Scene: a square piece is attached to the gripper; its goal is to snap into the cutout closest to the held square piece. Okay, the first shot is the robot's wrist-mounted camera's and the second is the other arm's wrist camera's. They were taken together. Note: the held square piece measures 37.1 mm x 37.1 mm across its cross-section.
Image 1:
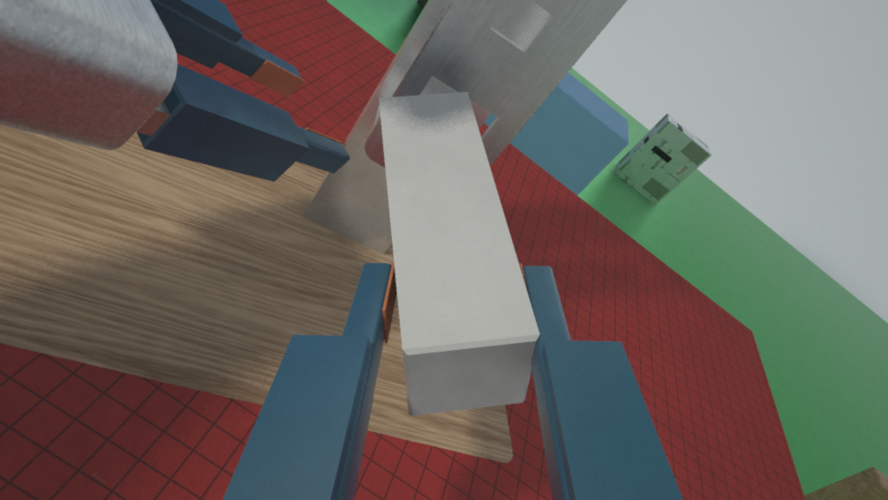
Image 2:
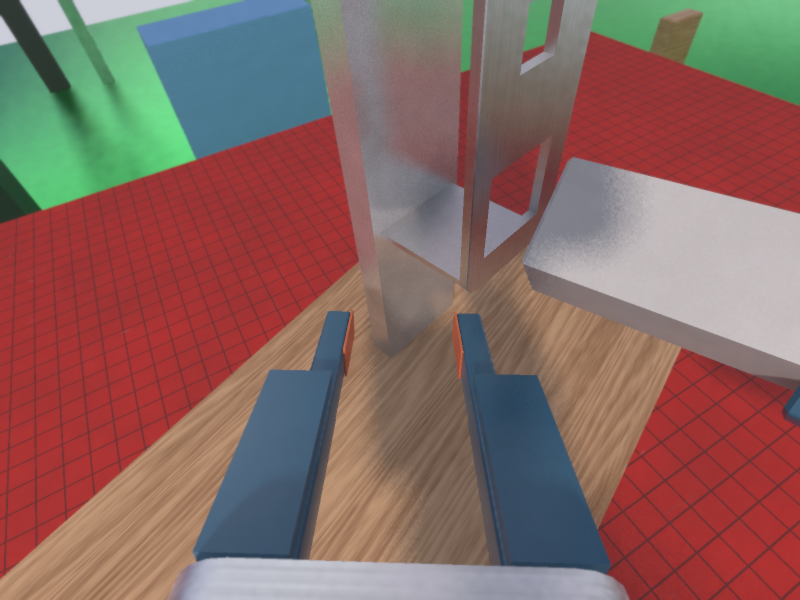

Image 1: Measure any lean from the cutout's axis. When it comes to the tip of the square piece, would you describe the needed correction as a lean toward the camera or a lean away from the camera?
Away
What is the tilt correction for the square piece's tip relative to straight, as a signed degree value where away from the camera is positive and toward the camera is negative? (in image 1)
+6°
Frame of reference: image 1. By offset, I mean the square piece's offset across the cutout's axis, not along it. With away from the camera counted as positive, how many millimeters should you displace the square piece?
8.5 mm
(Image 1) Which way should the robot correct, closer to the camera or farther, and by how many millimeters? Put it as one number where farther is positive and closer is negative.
+8.5 mm
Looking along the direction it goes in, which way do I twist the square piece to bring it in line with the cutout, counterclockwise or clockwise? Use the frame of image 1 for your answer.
Twist it 33° clockwise.
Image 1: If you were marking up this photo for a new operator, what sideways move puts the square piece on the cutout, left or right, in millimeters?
Right, 9.2 mm
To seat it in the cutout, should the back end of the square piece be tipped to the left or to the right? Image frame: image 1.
left
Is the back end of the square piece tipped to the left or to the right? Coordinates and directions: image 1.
right
